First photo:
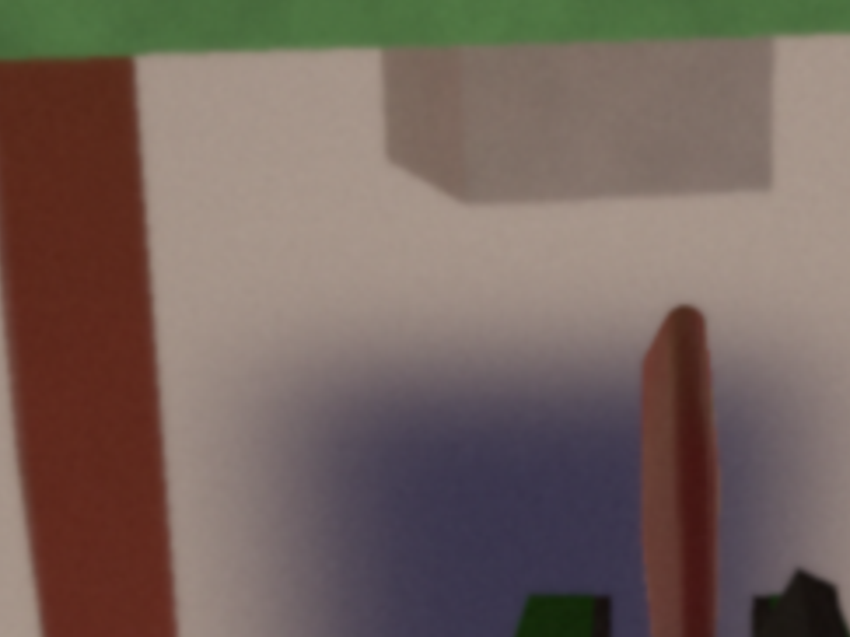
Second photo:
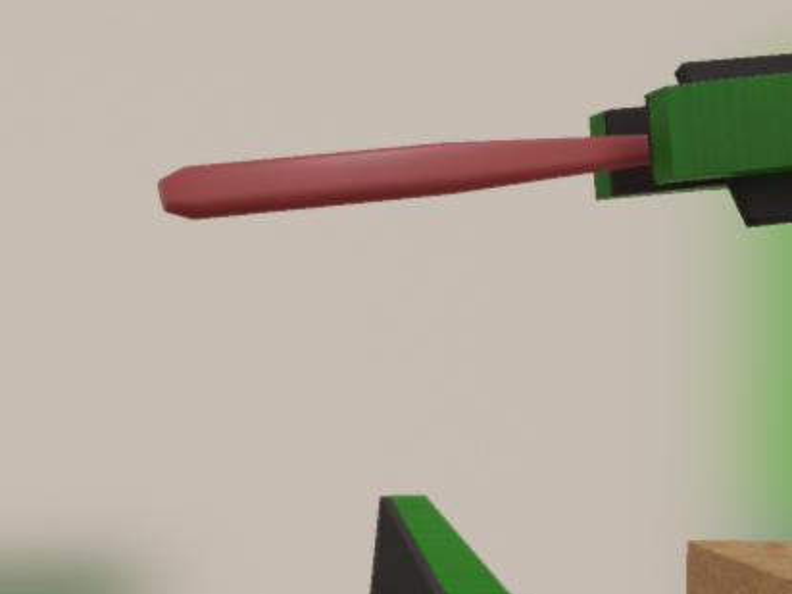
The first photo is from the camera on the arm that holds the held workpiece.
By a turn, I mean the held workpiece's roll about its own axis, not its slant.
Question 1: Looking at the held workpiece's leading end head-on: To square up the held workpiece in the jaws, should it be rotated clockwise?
Yes
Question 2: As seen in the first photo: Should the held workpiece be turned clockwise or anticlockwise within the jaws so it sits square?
Anticlockwise
